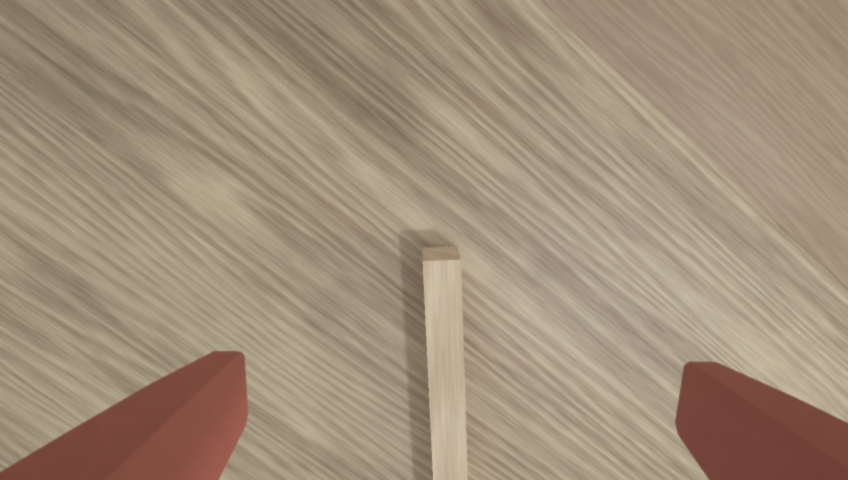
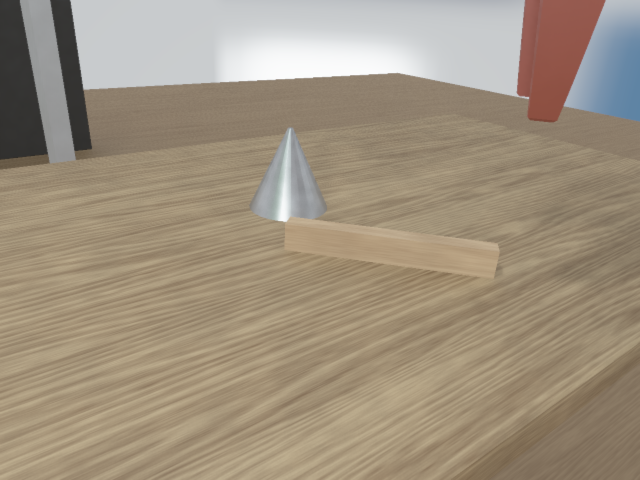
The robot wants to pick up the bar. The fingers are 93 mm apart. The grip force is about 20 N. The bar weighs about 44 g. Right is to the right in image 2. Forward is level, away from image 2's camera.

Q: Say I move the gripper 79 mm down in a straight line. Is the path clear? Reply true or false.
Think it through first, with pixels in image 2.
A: Path of the gripper's tip: (533, 107) to (510, 209)
Height above the table: 137 mm to 59 mm
Nothing is in the way.
Answer: true
